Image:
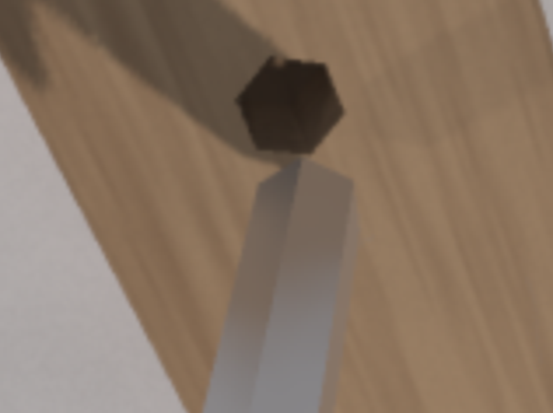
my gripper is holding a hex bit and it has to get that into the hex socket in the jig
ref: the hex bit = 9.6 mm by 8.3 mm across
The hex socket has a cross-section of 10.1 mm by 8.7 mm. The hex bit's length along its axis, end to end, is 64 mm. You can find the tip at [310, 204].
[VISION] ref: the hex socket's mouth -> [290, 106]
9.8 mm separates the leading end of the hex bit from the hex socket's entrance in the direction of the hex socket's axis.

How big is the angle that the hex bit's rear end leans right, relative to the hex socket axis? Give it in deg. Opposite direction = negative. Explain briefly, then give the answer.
Tip at [310, 204]
30 mm back along its center line: [273, 394]
If it were straight, that would be at [378, 382]
The difference has a component of 102.0 px left
At about 13.44 px/mm, that's 102.0 / 13.44 = 7.6 mm
Its rear end leans asin(7.6 / 30) = 15° that way, so its tip points right
Final answer: -15
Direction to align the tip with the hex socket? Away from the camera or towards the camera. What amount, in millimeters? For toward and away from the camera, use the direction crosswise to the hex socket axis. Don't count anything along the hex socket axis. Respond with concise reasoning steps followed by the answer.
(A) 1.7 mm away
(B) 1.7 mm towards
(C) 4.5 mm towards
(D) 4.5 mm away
Tip at [310, 204], hex socket at [290, 106]
Gap along the axis ≈ 9.8 mm
Pushed straight in, it lands at [291, 156]
Its miss has a component of 46.6 px away from the camera
Scale that way ≈ 10.46 px/mm
Offset = 46.6 / 10.46 = 4.5 mm
Final answer: C
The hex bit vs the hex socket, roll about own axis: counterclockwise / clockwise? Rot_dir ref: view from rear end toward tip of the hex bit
Clockwise
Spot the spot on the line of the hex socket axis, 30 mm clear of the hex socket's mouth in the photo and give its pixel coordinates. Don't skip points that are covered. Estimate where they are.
[354, 263]
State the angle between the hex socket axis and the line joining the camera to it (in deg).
24°
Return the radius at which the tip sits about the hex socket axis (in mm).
4.7 mm
